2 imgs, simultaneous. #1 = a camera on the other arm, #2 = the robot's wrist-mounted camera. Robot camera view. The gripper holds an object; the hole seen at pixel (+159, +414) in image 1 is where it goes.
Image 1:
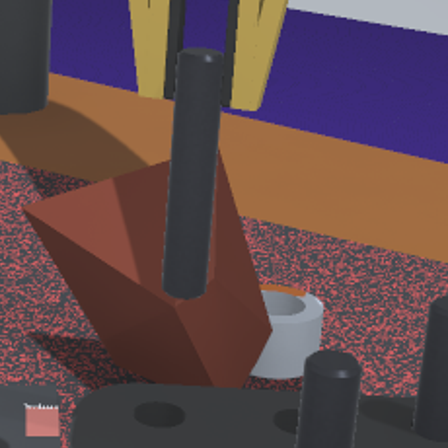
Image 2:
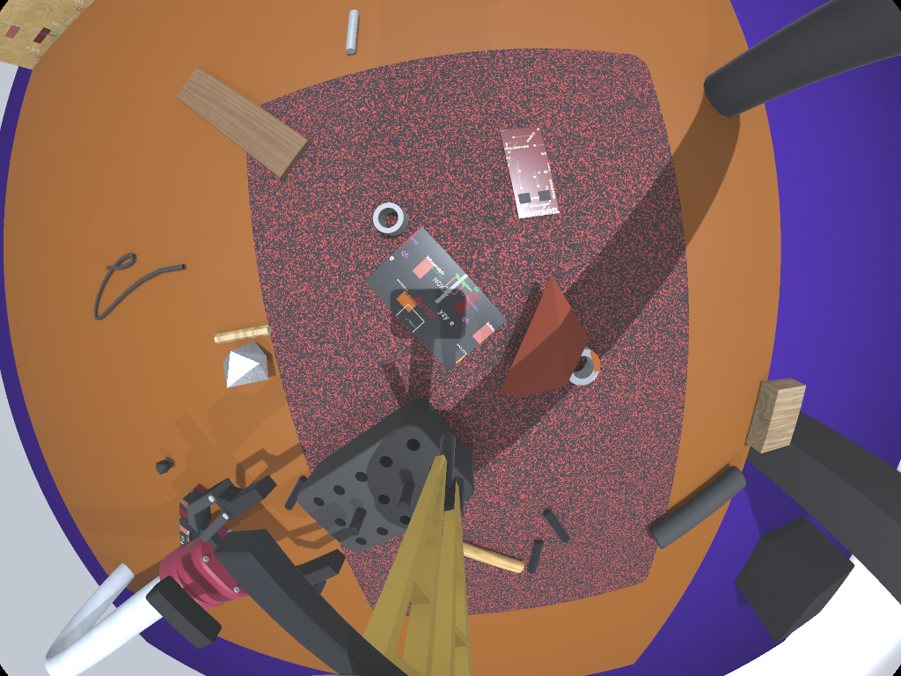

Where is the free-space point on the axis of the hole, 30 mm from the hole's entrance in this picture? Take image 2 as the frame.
x=406, y=471
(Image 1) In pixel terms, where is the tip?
x=183, y=292
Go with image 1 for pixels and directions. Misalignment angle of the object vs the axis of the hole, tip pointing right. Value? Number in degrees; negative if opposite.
0.0
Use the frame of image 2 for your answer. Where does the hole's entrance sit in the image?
x=413, y=444
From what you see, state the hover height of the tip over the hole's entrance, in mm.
11.6 mm
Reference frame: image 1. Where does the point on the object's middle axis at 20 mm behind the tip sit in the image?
x=191, y=188
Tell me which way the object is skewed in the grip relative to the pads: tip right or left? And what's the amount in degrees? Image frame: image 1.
0.0 degrees
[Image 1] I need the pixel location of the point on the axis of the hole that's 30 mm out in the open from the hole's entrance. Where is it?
x=171, y=245
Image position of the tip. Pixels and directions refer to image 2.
x=448, y=438
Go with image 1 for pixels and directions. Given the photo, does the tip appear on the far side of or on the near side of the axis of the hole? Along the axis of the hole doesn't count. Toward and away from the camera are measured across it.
far side
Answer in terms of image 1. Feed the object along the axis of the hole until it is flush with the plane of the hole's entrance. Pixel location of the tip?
x=179, y=349
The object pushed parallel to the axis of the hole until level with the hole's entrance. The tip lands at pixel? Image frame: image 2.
x=449, y=429
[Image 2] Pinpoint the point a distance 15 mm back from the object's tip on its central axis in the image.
x=447, y=451
